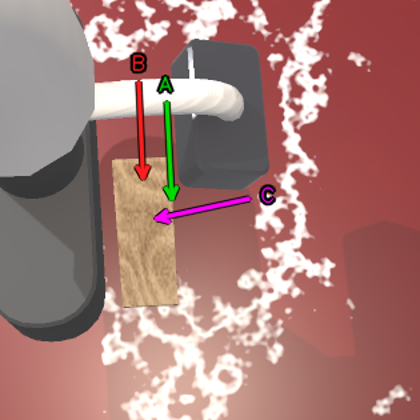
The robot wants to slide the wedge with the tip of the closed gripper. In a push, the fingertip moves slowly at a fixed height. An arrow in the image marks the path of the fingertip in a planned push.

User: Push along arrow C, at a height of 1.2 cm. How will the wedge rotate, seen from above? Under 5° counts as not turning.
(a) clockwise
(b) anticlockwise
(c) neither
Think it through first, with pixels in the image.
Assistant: The push goes from (248, 198) to (157, 218).
In the image, it goes mostly left.
The center of mass is at (145, 219).
The push's line passes through the center of mass.
Pushing left, through the center of mass, slides it with almost no turn.
Answer: c
